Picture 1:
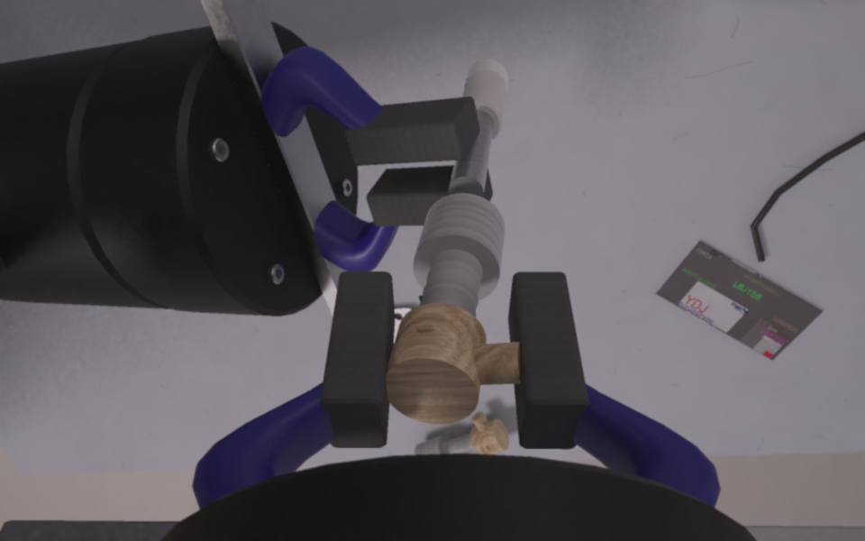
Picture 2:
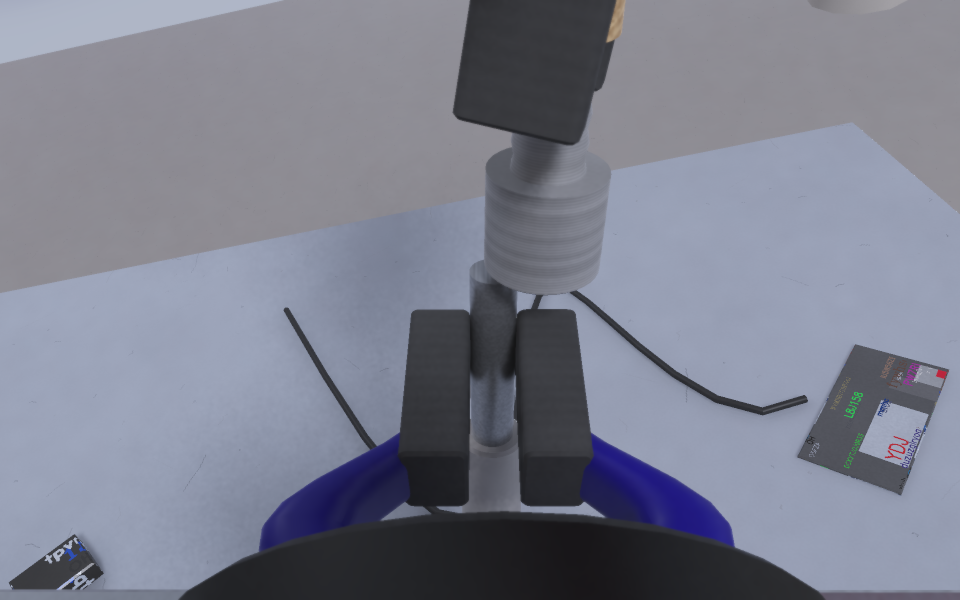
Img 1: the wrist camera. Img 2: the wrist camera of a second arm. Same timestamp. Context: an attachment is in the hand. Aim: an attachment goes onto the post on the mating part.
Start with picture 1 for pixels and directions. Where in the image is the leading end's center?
(465, 226)
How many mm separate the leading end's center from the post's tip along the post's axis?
2.2 mm
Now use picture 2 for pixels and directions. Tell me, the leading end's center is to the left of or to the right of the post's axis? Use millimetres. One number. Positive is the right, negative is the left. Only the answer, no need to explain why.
7.1
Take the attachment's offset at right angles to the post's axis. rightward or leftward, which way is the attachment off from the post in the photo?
rightward
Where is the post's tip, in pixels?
(493, 271)
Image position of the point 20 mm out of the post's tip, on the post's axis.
(494, 146)
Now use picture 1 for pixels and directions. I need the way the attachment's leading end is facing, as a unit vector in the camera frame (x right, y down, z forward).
[0.16, -0.61, 0.78]
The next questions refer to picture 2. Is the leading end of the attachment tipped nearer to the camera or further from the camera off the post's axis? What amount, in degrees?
Further, 1°
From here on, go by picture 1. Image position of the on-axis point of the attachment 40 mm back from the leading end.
(436, 362)
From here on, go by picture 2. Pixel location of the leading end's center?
(541, 263)
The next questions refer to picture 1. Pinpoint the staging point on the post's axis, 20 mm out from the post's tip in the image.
(455, 247)
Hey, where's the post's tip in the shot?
(465, 192)
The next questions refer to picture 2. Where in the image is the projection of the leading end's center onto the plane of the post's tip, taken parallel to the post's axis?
(540, 275)
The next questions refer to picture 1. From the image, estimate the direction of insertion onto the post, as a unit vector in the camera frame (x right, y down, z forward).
[0.14, -0.60, 0.79]
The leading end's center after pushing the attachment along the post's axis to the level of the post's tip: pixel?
(466, 221)
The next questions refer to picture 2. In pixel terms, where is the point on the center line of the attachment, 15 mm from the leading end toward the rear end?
(547, 170)
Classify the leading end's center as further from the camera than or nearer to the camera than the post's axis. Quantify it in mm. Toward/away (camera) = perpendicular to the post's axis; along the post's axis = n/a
Nearer, 1.0 mm
